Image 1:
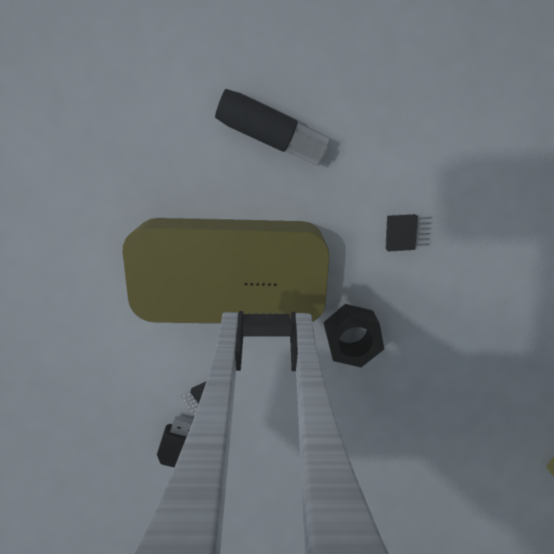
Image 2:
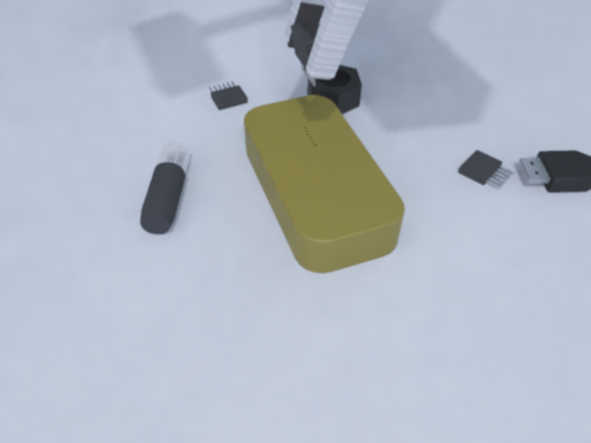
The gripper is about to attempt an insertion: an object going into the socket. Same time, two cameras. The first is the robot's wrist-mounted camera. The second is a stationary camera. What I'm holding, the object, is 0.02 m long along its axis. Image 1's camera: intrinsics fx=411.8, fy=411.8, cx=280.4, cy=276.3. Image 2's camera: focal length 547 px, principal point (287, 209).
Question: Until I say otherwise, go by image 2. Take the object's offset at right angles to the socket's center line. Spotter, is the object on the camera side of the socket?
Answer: No
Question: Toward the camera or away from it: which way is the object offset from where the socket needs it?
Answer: Away
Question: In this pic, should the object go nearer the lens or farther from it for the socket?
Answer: Nearer
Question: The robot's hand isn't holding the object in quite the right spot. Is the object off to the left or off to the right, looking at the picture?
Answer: It's off to the left.
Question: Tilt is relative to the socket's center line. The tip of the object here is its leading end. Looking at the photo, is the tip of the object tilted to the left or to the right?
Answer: To the right.
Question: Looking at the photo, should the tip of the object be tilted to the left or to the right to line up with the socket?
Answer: To the left.
